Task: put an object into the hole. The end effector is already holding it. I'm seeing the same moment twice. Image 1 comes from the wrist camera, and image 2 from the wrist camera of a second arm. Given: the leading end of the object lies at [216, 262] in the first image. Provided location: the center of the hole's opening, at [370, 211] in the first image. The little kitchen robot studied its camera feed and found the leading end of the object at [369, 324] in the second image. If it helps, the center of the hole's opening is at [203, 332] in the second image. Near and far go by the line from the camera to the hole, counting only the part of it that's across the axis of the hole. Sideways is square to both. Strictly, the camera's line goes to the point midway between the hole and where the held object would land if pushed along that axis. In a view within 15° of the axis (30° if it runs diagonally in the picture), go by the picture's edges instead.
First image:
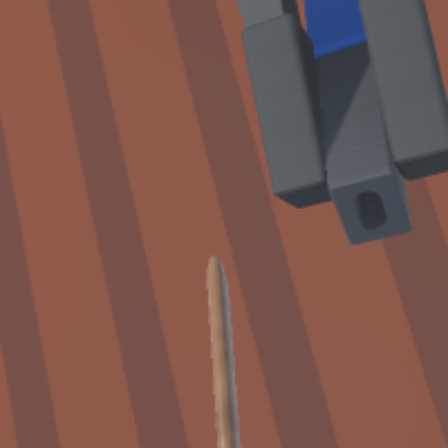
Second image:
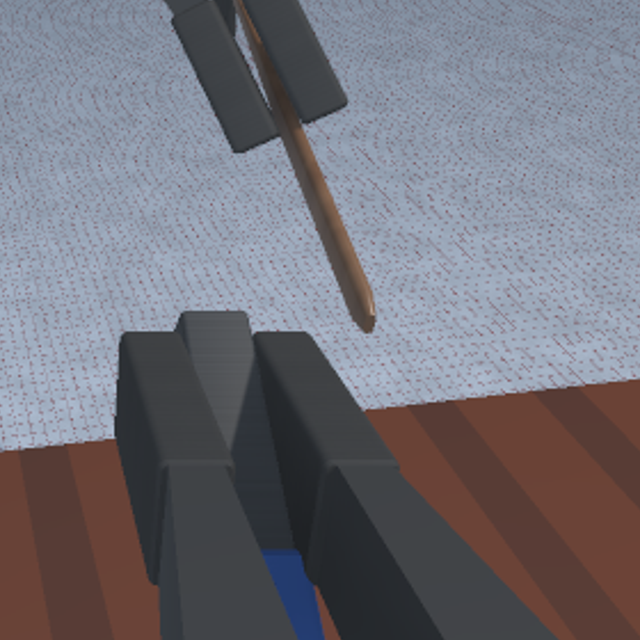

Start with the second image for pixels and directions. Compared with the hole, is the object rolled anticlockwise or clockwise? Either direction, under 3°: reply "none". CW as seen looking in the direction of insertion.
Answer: Clockwise
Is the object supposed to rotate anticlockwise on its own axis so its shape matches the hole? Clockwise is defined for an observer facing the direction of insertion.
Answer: Yes
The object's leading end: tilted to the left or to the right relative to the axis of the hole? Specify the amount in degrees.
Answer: 4.2° right
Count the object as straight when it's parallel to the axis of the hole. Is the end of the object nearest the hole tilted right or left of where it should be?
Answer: right
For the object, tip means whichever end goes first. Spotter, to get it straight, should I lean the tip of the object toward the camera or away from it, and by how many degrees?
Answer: Away from the camera, 10.3°
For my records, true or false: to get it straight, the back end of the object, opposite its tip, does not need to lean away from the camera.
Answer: True
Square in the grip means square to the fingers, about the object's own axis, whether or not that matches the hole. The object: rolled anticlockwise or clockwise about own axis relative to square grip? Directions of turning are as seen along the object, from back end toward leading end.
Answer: Anticlockwise
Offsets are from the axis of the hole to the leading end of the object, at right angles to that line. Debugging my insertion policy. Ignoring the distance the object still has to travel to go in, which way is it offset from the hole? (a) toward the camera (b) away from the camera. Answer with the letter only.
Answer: b
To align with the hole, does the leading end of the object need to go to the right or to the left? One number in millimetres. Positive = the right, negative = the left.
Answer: -26
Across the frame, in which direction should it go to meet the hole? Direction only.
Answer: left
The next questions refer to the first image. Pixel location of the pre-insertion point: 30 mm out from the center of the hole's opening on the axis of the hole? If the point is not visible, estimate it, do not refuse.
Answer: [388, 351]
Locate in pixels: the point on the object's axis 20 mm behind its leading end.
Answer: [223, 358]
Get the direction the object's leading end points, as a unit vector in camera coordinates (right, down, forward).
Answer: [0.04, -0.89, 0.45]
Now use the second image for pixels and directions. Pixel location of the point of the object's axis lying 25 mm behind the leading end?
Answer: [326, 217]
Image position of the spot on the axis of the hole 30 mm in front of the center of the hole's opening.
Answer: [179, 184]
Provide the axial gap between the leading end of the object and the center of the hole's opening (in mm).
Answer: 2
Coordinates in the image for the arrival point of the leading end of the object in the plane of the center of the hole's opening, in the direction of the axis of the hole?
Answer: [373, 336]
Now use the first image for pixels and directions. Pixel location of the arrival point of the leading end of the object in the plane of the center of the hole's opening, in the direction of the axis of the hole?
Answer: [216, 253]
